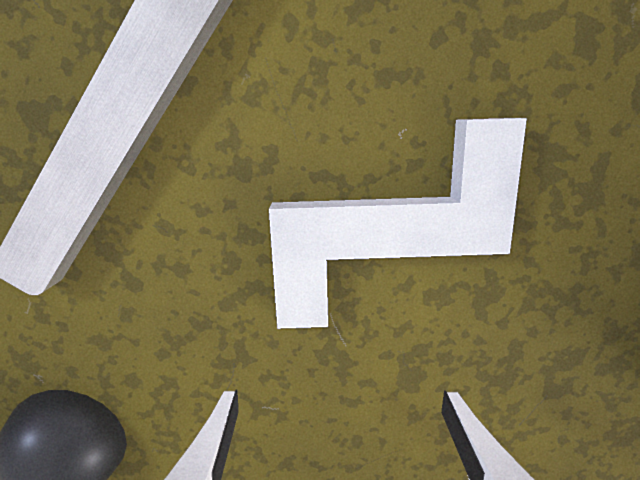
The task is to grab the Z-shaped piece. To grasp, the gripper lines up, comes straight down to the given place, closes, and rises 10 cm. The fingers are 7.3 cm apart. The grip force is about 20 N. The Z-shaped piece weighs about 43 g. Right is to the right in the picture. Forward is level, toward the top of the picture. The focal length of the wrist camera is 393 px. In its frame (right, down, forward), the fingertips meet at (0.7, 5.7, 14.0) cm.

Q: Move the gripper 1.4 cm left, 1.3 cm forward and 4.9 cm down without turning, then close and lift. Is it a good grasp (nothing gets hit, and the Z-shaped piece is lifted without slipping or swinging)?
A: Yes

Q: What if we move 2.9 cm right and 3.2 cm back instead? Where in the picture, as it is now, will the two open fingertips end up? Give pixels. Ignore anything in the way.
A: (320, 470) and (510, 470)

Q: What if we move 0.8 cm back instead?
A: (239, 419) and (440, 419)

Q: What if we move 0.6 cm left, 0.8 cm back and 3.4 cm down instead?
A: (240, 363) and (404, 364)
